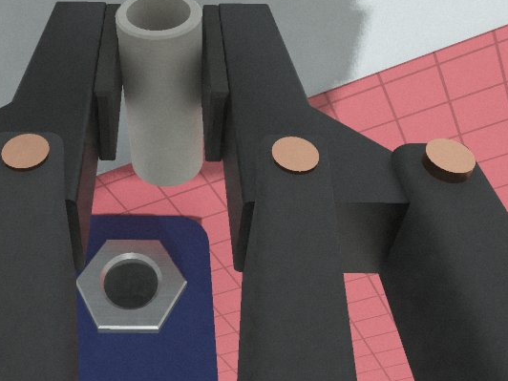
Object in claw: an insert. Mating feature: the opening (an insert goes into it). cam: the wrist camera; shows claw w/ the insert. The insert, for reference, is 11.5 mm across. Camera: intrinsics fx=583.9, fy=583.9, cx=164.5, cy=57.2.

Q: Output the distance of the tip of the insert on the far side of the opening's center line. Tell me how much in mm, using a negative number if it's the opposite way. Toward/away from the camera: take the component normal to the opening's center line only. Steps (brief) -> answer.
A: Tip at (167, 158), opening at (130, 280)
Gap along the axis ≈ 44.4 mm
Pushed straight in, it lands at (164, 305)
Its miss has a component of 26.3 px to the near side
Scale that way ≈ 4.39 px/mm
Offset = 26.3 / 4.39 = 6.0 mm
Final answer: -6.0
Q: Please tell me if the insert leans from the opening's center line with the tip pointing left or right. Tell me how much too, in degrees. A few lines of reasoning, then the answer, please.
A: Tip at (167, 158)
20 mm back along its center line: (161, 61)
If it were straight, that would be at (169, 61)
The difference has a component of 8.2 px left
At about 7.12 px/mm, that's 8.2 / 7.12 = 1.2 mm
Its rear end leans asin(1.2 / 20) = 3° that way, so its tip points right
Final answer: right, 3 degrees
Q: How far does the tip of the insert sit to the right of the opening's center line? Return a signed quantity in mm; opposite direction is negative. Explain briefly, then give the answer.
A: Tip at (167, 158), opening at (130, 280)
Gap along the axis ≈ 44.4 mm
Pushed straight in, it lands at (164, 305)
Its miss has a component of 33.0 px right
Scale that way ≈ 4.73 px/mm
Offset = 33.0 / 4.73 = 7.0 mm
Final answer: 7.0
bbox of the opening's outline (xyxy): [103, 256, 157, 305]
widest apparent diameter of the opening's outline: 55 px
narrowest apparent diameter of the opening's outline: 49 px
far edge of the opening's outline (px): (131, 256)
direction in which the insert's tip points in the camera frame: [0.04, 0.79, 0.61]
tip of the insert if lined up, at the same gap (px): (124, 133)
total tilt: 3 degrees
